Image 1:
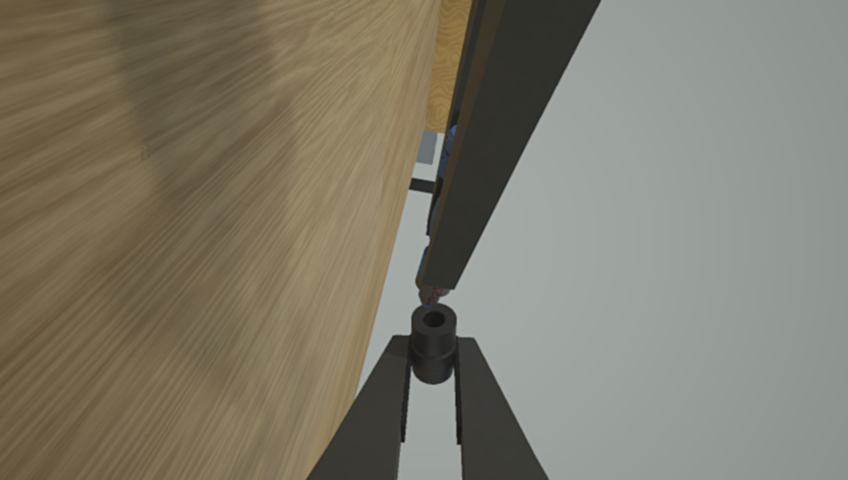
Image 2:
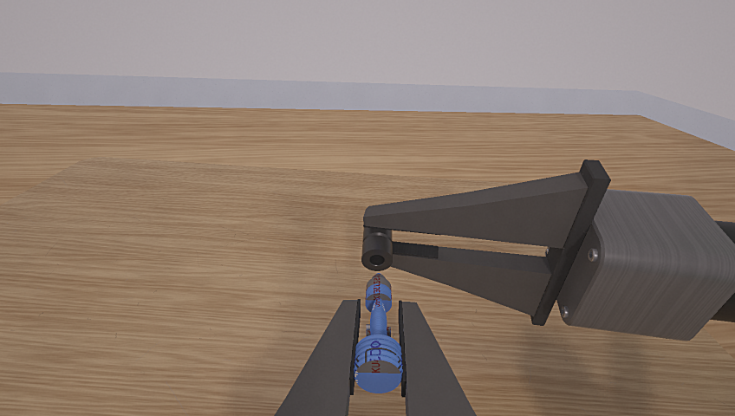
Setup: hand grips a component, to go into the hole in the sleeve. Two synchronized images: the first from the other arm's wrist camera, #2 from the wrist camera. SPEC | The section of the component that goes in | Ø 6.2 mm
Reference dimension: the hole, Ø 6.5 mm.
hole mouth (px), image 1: (434,318)
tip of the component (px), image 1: (426,303)
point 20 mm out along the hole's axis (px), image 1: (435,266)
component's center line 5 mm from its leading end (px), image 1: (430,291)
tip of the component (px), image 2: (378,276)
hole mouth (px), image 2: (377,260)
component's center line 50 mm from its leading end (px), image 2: (378,373)
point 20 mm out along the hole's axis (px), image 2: (376,297)
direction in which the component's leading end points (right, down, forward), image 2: [0.03, -0.42, 0.91]
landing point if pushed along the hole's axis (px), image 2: (378,264)
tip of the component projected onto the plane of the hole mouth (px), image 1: (426,320)

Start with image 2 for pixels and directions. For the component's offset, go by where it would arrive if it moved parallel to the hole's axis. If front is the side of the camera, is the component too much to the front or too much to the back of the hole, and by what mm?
Too much to the back, 2 mm.

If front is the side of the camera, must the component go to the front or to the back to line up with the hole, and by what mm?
To the front, 2 mm.

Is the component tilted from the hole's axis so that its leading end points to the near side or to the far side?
far side

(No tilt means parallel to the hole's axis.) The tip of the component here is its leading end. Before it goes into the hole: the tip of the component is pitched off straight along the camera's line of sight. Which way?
Away from the lens
